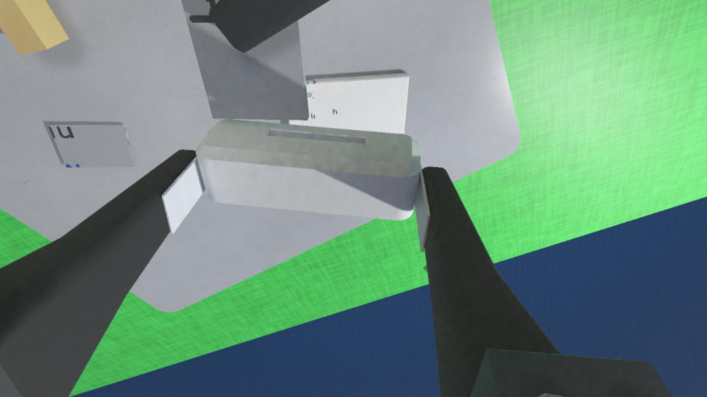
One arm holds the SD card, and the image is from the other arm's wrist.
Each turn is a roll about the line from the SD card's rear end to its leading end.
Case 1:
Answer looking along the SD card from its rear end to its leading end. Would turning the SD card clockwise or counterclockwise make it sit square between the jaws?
Clockwise

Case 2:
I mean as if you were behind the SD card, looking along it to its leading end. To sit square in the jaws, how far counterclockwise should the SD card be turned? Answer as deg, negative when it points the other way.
-5

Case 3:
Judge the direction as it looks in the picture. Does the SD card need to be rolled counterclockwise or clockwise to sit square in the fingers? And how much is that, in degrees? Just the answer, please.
Clockwise, 5°

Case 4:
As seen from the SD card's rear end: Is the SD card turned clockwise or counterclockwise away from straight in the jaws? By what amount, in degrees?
Counterclockwise, 5°
